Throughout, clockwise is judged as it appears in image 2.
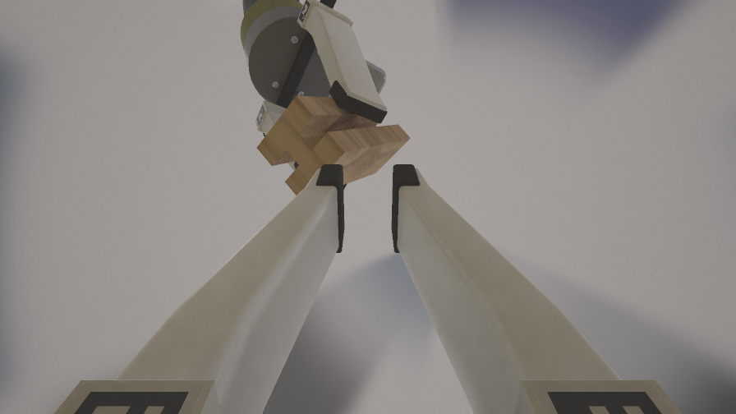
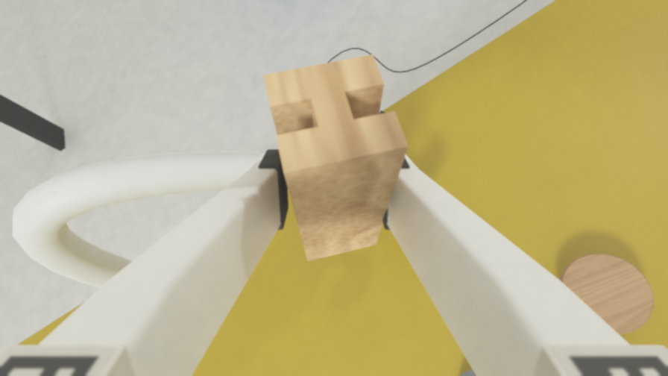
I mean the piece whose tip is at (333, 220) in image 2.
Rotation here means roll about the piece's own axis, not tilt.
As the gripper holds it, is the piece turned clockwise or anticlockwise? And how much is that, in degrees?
14° anticlockwise
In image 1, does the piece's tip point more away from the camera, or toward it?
toward
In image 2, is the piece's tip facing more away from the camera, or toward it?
away
